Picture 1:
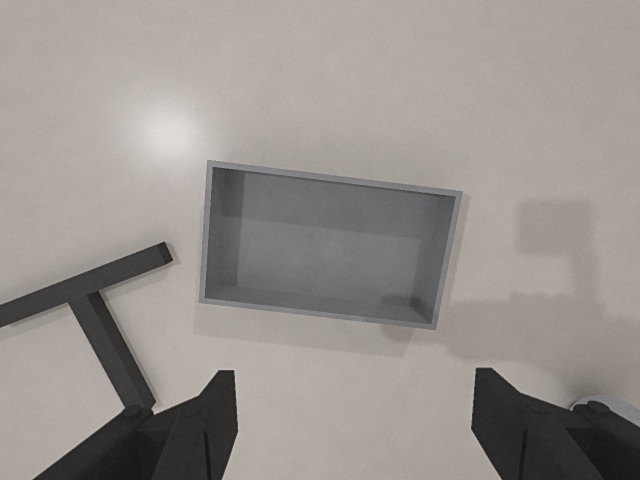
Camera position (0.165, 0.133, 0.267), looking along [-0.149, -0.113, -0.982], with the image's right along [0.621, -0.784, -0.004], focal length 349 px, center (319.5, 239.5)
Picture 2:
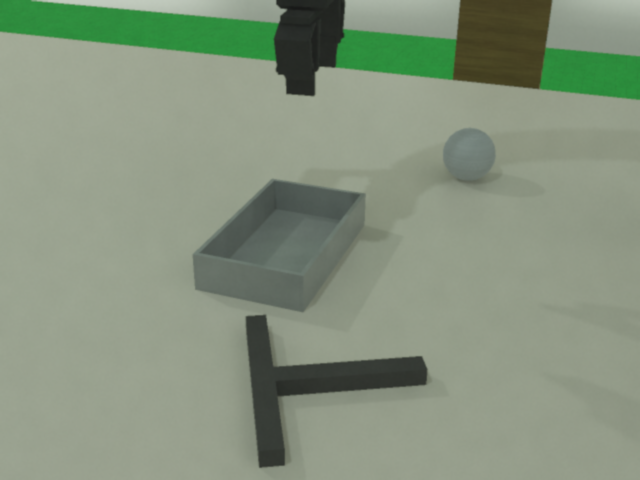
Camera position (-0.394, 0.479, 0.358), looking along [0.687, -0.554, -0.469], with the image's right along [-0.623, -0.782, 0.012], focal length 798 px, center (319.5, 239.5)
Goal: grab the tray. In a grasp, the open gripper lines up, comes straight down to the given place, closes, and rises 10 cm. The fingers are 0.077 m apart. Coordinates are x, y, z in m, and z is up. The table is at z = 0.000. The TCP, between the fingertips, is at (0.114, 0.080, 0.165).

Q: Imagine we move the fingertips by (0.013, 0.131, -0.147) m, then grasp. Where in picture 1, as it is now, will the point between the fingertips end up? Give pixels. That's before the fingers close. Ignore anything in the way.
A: (200, 145)

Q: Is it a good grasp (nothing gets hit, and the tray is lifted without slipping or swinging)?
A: No

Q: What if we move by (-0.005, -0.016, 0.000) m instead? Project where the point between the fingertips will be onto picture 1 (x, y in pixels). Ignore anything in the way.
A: (380, 437)

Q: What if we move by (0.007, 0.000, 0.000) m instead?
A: (367, 386)

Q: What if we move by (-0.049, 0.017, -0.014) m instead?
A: (235, 441)

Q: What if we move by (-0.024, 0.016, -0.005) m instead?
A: (271, 413)

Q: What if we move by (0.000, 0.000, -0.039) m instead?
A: (347, 344)

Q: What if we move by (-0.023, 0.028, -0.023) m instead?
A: (256, 363)
